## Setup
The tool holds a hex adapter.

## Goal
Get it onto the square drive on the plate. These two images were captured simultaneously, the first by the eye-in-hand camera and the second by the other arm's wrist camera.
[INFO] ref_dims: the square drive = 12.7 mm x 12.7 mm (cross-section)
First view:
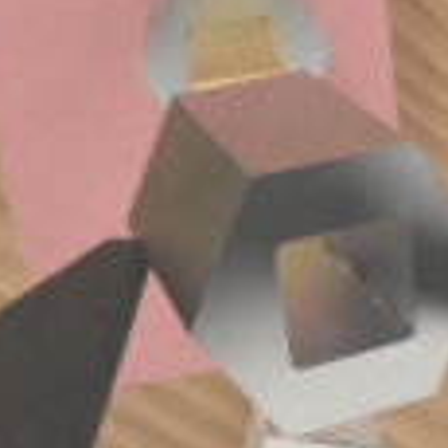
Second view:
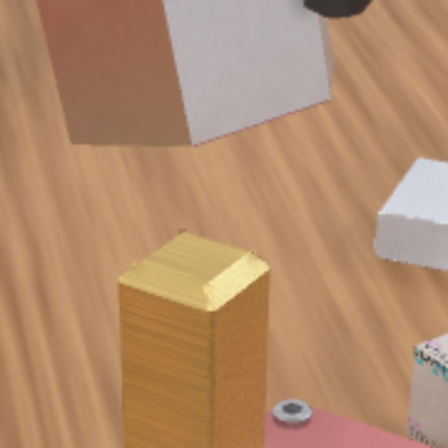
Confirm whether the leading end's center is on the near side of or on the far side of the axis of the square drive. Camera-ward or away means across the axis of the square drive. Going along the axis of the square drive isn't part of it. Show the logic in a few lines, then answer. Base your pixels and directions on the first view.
The first view: leading end at (255, 192), square drive at (245, 129)
The second view: leading end at (205, 101), square drive at (194, 257)
Let g be the gap along the axis, d the offset away from the first view's camera, and s the offset to the right in the first view
s ≈ 0.1 mm
In the first view it looks 7.4 mm out along the axis: 0.31 g + 0.95 d = 7.4
In the second view it looks 16.0 mm out along the axis: 0.88 g + 0.39 d + 0.26 s = 16.0
Solving: g = 17.2 mm, d = 2.2 mm
Answer: Far side

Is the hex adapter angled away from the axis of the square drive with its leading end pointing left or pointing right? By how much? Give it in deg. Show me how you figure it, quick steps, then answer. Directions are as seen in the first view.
Leading end at (255, 192)
30 mm back along its center line: (344, 288)
If it were straight, that would be at (272, 306)
The difference has a component of 73.4 px right
At about 10.6 px/mm, that's 73.4 / 10.6 = 6.9 mm
Its tail end leans asin(6.9 / 30) = 13° that way, so its leading end points left
Answer: Left, 13°

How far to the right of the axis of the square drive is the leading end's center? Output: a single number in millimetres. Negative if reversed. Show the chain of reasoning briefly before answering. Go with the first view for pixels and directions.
Leading end at (255, 192), square drive at (245, 129)
Gap along the axis ≈ 17.0 mm
Pushed straight on, it lands at (248, 145)
Its miss has a component of 1.1 px right
Scale that way ≈ 7.7 px/mm
Offset = 1.1 / 7.7 = 0.1 mm
Answer: 0.1

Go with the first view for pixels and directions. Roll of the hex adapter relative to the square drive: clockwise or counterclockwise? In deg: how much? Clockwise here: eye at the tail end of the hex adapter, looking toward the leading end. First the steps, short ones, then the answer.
Across its leading end, its midline runs from (133, 219) to (369, 166)
Matched to the square drive, that would run from (133, 222) to (369, 164)
So it's rolled about 1° clockwise
Answer: Clockwise, 1°

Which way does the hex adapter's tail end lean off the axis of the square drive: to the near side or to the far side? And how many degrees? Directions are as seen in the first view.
Near side, 1°
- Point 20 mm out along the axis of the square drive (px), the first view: (252, 182)
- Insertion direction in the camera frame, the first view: [-0.17, -0.41, 0.90]
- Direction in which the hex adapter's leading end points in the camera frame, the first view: [-0.39, -0.36, 0.85]
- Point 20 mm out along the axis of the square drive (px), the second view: (194, 80)
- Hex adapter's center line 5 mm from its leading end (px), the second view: (196, 53)
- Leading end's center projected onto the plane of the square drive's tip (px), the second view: (205, 248)

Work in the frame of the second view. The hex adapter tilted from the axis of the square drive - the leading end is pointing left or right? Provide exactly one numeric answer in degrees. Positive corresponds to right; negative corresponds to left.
11

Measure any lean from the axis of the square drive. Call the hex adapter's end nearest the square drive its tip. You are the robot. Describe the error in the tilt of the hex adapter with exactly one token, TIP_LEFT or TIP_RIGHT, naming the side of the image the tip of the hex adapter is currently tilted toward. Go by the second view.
TIP_RIGHT

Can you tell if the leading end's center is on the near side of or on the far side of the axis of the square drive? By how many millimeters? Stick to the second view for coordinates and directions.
Far side, 2.0 mm
